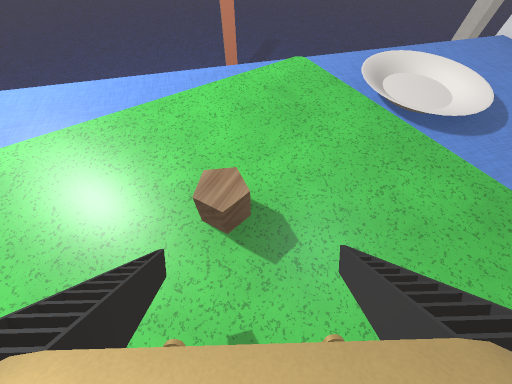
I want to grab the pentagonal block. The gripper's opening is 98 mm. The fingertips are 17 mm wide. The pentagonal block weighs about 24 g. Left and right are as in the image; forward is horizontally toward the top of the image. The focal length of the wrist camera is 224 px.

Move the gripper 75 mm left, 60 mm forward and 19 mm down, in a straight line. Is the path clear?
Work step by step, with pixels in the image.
Path of the gripper's tip: [252, 260] to [157, 191]
Height above the table: 42 mm to 23 mm
After 70 mm, a finger hits the pentagonal block at [247, 194].
Answer: No

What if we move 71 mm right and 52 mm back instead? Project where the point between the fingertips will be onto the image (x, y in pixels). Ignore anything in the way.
[415, 381]

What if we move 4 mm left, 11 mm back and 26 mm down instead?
[245, 292]

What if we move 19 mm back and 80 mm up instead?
[250, 232]
